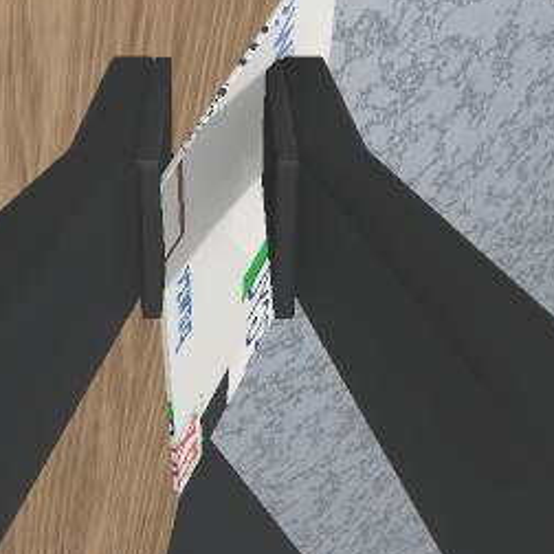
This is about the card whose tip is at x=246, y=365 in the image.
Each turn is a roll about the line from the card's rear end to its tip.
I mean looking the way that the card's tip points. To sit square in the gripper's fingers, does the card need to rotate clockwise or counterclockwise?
Counterclockwise
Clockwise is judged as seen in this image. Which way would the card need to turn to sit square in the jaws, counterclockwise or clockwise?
Counterclockwise
